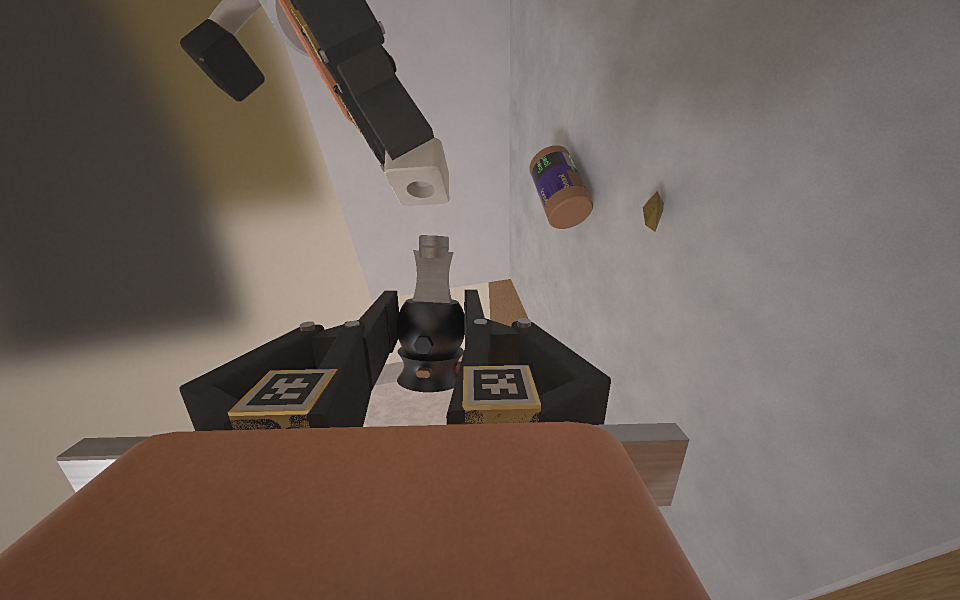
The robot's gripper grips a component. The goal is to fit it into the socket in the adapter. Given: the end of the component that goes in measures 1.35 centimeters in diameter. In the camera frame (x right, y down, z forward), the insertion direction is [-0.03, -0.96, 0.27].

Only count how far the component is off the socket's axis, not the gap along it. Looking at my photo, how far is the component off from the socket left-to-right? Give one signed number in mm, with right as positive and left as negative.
+6 mm
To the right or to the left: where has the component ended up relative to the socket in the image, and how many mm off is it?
To the right, 6 mm
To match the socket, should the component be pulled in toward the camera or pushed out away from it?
Pushed out
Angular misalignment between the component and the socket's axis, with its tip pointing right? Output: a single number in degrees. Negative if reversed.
+1
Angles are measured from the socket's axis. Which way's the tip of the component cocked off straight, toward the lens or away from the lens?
Toward
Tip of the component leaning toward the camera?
Yes
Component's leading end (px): [434, 236]
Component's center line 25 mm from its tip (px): [432, 291]
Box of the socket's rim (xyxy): [406, 181, 435, 198]
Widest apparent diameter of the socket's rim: 29 px
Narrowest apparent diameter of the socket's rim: 16 px
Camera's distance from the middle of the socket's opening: 17.2 cm
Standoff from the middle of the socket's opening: 27 mm
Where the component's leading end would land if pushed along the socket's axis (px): [434, 183]
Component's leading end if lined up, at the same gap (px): [419, 241]
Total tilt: 24°
